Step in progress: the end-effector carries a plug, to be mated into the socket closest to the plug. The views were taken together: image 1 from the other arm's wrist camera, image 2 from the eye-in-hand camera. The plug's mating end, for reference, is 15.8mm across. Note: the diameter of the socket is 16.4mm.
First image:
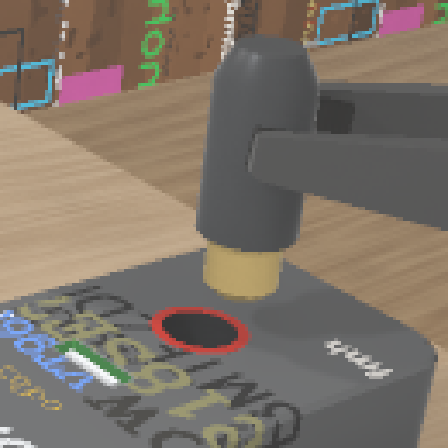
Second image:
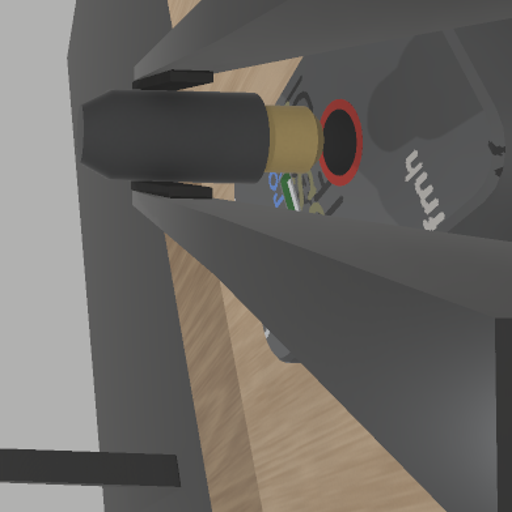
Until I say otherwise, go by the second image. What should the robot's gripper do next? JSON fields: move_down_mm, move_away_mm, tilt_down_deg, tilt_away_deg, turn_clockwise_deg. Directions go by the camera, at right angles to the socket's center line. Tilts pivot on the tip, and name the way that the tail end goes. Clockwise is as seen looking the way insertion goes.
{"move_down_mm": 0.4, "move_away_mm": 7.1, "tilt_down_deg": 0, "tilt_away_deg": -2, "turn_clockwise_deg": 0}
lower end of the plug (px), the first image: [239, 290]
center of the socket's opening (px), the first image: [200, 329]
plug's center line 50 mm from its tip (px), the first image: [268, 65]
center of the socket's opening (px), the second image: [338, 142]
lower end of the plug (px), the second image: [312, 140]
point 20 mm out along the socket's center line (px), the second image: [256, 140]
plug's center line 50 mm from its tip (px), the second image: [97, 134]
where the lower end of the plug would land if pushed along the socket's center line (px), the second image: [354, 141]
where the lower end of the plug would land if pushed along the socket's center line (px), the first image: [232, 330]
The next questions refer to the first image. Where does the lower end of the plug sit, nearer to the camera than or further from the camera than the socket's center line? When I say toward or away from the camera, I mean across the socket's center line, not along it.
further
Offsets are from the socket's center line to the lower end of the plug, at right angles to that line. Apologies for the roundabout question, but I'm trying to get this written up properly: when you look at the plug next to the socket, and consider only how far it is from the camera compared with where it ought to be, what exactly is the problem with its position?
It's too far from the camera
